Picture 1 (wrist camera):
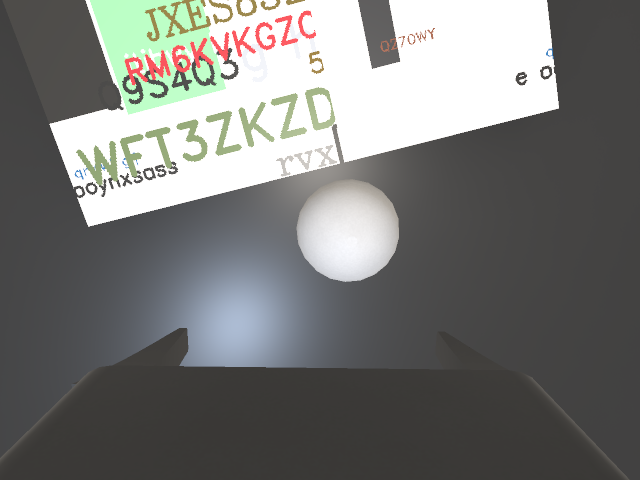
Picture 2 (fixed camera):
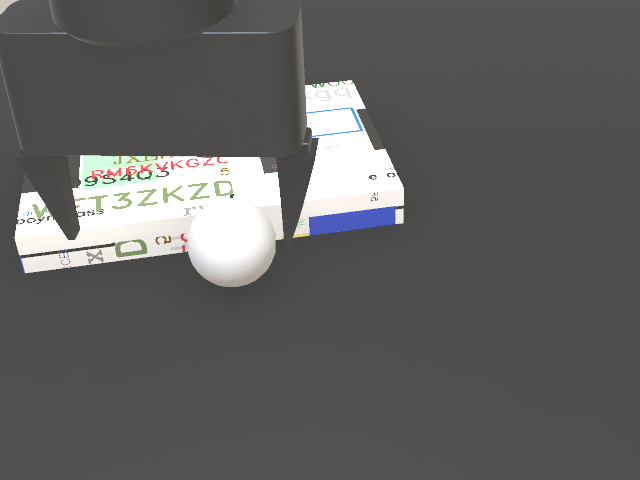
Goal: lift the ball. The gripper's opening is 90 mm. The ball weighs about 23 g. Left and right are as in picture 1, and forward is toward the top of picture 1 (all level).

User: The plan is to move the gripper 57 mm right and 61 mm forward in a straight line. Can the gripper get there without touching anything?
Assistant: Yes.
